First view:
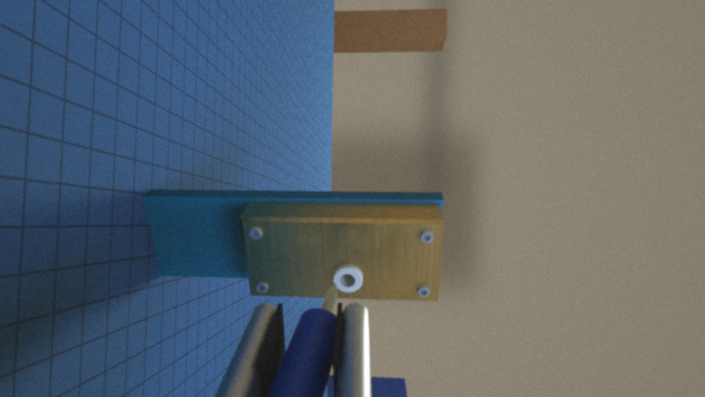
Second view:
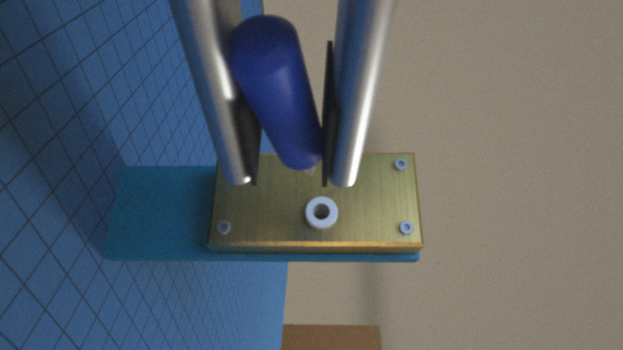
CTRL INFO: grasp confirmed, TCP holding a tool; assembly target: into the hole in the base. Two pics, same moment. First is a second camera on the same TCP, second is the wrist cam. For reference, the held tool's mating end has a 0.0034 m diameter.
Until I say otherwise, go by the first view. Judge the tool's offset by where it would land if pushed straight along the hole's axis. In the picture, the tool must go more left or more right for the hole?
More right

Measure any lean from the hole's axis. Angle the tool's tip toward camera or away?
away

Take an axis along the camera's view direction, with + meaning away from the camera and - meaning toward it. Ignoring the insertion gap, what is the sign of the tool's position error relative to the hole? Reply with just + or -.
-

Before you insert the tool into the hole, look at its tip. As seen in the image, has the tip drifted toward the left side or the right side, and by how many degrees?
The right side, 6 degrees

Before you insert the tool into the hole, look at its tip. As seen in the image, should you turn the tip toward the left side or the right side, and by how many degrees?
The left side, 6 degrees

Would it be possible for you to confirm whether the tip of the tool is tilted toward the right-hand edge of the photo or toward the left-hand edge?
It is tilted toward the right-hand edge.
